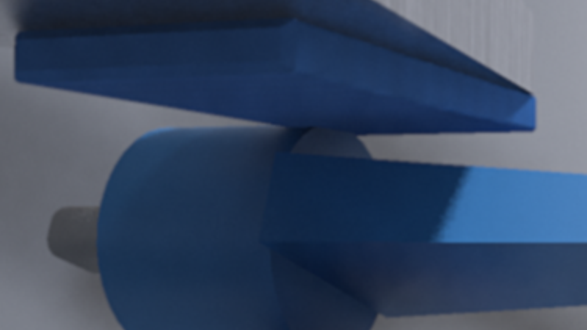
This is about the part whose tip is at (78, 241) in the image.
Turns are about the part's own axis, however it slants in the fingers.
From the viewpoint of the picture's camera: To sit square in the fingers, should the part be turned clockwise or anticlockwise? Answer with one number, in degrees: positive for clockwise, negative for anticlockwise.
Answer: -17.9

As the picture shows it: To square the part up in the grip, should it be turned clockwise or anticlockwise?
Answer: Anticlockwise
